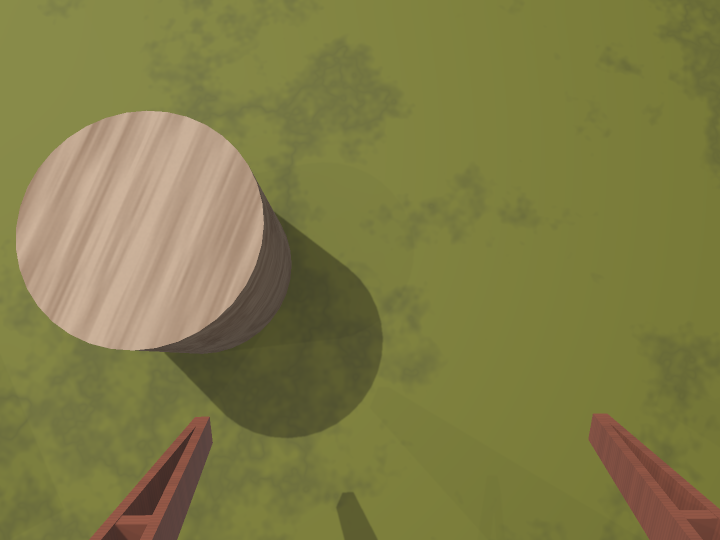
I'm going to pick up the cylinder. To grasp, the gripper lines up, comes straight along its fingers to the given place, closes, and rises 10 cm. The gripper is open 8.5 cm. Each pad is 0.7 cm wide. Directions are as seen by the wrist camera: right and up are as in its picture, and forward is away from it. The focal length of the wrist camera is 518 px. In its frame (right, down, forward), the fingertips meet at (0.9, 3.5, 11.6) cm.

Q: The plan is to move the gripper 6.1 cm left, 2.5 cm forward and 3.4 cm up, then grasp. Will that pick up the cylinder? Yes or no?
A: Yes

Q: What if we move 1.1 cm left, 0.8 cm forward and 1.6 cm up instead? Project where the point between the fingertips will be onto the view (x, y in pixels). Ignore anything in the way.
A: (352, 352)
